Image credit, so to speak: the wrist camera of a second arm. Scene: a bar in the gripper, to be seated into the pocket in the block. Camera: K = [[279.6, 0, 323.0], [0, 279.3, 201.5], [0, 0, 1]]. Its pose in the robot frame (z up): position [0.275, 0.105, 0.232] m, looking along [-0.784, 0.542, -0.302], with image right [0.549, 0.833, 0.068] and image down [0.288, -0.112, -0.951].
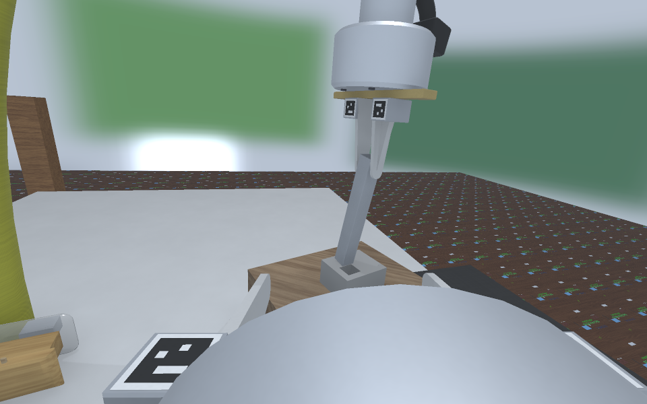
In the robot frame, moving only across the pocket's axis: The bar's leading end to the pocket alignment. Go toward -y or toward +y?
-y
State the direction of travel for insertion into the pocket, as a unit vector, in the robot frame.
[0.00, 0.00, -1.00]
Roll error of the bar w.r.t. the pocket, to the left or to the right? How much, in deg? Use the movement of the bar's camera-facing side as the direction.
Unclear from this view: probably between 24 degrees left and 7 degrees right. A closer look or another angle would help.
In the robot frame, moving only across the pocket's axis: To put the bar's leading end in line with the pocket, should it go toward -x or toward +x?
+x
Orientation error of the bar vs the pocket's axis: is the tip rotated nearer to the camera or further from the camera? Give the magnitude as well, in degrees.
Further, 8 degrees
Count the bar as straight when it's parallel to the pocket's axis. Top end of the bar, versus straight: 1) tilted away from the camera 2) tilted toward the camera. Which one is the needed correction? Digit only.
1
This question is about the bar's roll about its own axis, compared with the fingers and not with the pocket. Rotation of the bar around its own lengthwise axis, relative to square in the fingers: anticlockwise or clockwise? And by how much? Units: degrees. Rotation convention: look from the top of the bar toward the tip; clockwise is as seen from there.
Unclear from this view: probably between 9 degrees clockwise and 21 degrees anticlockwise. I'd look again from closer, or from another side.
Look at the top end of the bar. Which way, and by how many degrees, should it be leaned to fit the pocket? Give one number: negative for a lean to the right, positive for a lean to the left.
+7°
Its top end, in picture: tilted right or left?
right
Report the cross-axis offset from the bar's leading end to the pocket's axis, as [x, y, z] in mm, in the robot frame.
[15.3, -3.9, 0.0]
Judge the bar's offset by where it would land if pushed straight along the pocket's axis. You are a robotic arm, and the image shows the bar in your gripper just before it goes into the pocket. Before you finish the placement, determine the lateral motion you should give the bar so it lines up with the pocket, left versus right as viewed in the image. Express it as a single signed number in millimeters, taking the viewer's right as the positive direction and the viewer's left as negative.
+7.2 mm
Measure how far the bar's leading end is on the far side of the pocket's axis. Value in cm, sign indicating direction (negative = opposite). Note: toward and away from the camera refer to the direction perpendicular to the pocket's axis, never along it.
1.41
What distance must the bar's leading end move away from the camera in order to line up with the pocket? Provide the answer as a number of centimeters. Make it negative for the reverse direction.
-1.41
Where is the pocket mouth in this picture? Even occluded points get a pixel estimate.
(349, 269)
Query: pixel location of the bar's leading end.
(343, 260)
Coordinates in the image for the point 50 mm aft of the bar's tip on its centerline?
(354, 220)
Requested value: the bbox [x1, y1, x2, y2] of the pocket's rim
[339, 264, 360, 275]
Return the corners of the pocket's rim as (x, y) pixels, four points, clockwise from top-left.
(339, 267), (351, 264), (360, 271), (348, 275)
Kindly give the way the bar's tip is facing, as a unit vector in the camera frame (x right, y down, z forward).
[-0.18, 0.88, 0.44]
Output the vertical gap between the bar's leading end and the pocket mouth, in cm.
0.16 cm
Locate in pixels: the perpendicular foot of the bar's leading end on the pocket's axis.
(350, 268)
